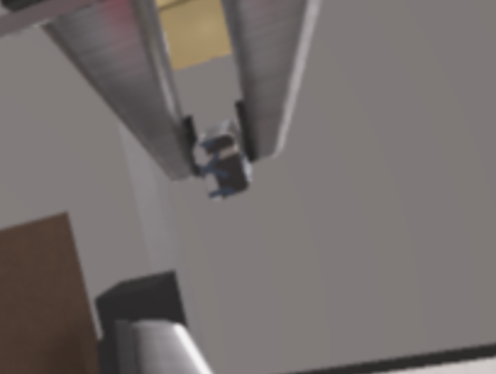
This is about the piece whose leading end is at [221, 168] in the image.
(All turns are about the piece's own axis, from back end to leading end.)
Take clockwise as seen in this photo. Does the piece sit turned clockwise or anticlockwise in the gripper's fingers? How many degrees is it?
6° anticlockwise

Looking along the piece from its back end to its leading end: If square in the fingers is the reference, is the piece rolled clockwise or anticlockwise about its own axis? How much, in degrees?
6° clockwise

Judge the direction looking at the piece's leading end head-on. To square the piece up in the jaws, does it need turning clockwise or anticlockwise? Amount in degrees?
6° clockwise
